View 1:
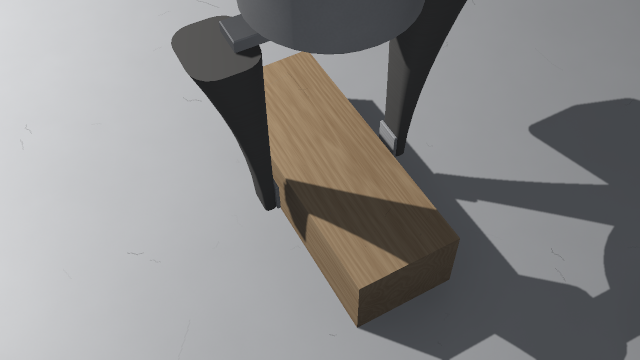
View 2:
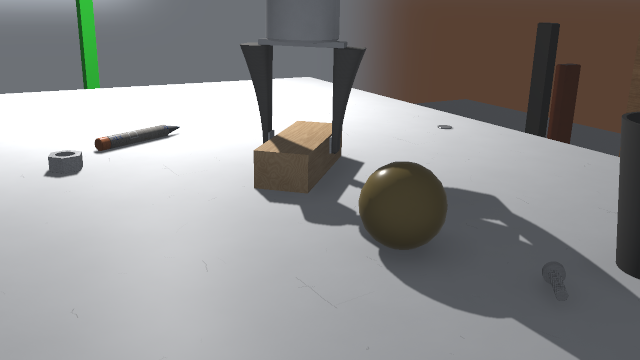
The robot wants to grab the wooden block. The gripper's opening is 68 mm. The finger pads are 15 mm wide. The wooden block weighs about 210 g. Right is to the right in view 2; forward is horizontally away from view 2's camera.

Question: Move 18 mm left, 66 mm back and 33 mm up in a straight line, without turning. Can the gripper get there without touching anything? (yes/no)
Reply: yes
